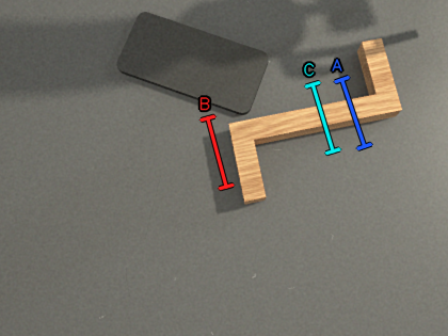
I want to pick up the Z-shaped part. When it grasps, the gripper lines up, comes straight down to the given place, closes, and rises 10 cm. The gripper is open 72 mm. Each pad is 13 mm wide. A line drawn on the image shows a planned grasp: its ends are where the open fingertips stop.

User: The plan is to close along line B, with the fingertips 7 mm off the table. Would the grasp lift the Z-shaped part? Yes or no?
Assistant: No
